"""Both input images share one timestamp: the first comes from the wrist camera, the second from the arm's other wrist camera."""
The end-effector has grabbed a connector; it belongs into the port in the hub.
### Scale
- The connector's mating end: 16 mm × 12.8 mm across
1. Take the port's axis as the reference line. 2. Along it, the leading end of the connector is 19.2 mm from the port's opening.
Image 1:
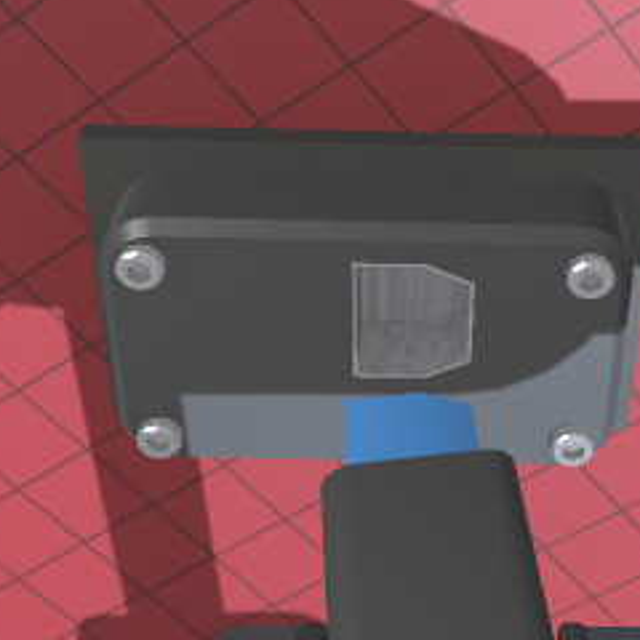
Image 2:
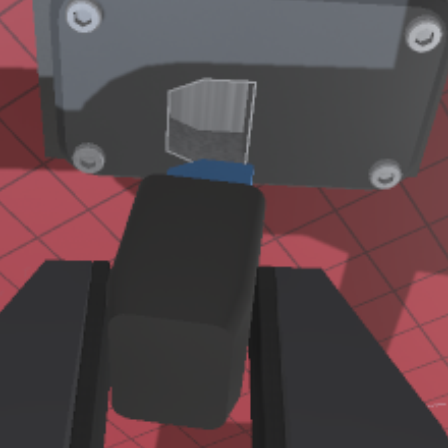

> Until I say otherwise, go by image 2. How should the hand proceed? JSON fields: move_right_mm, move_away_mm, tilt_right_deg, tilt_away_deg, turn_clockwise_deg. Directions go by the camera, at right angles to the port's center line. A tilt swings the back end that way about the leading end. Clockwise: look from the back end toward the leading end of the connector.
{"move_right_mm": 0.0, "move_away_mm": -0.9, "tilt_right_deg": 8, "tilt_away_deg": 5, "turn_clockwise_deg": 2}
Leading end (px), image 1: [408, 445]
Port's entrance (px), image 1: [413, 322]
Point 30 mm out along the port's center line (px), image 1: [405, 542]
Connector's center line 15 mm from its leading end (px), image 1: [425, 582]
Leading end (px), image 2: [208, 202]
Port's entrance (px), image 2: [209, 124]
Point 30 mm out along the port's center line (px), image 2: [208, 246]
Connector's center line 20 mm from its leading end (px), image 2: [189, 286]
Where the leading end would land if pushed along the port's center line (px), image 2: [209, 128]
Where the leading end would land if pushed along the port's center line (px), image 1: [412, 316]
